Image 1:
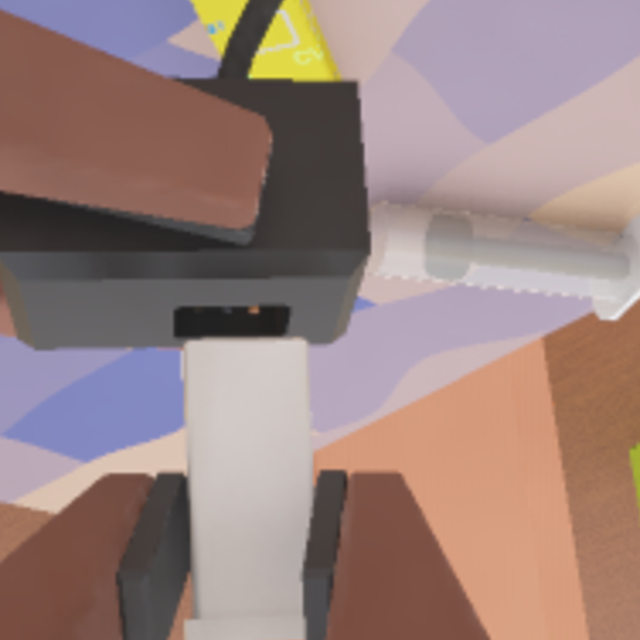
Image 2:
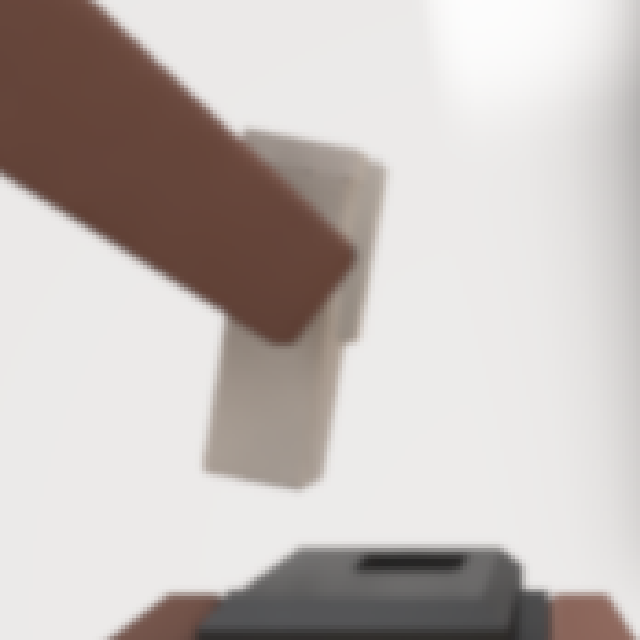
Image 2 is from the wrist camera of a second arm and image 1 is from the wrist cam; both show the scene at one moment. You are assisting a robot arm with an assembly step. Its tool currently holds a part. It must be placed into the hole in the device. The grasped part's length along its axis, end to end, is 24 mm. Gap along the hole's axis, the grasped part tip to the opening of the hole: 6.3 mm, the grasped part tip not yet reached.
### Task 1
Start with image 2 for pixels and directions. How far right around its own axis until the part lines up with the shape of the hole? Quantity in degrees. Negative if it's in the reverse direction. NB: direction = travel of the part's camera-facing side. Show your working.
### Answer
Across its tip, its midline runs from [214, 467] to [314, 486]
Matched to the hole, that would run from [213, 467] to [314, 486]
So it's rolled about 1° left
Answer: 1
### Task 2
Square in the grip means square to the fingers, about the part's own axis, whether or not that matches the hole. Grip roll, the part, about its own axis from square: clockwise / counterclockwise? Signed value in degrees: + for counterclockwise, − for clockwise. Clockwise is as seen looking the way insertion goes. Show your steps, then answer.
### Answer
Across its tip, its midline runs from [214, 467] to [314, 486]
Square in the fingers, that would run from [212, 468] to [314, 485]
So it's rolled about 11° clockwise
Answer: -11
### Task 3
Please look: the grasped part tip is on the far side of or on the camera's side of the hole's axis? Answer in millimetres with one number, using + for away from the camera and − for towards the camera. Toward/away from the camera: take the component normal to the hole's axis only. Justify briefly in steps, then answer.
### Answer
Image 2: tip at [264, 477], hole at [412, 561]
Image 1: tip at [243, 346], hole at [231, 322]
Let g be the gap along the axis, d the offset away from image 2's camera, and s the offset to the right in image 2
s ≈ -10.7 mm
In image 2 it looks 6.4 mm out along the axis: 0.99 g + 0.13 d + 0.01 s = 6.4
In image 1 it looks 0.8 mm across the axis (right is positive): 1.0 d + 0.09 s = 0.8
Solving: g = 6.3 mm, d = 1.8 mm
Answer: 1.8
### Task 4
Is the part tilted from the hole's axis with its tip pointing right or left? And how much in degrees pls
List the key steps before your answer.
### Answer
Tip at [264, 477]
20 mm back along its center line: [307, 203]
If it were straight, that would be at [255, 198]
The difference has a component of 51.9 px right
At about 14.13 px/mm, that's 51.9 / 14.13 = 3.7 mm
Its back end leans asin(3.7 / 20) = 11° that way, so its tip points left
Answer: 11° left
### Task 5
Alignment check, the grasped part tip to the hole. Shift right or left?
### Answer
Right
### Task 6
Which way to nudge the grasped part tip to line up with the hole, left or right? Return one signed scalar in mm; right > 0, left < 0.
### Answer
10.7
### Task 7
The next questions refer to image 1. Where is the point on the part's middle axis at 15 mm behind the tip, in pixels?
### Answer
[251, 529]
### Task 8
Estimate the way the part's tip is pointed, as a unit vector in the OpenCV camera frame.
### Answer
[-0.05, -1.00, 0.07]
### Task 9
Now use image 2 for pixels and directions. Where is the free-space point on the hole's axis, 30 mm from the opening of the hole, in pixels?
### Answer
[405, 144]
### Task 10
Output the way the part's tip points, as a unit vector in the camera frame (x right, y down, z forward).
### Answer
[-0.19, 0.97, 0.15]
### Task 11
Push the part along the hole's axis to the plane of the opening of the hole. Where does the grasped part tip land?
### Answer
[266, 561]
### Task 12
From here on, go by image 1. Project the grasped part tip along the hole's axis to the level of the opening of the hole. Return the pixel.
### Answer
[239, 274]
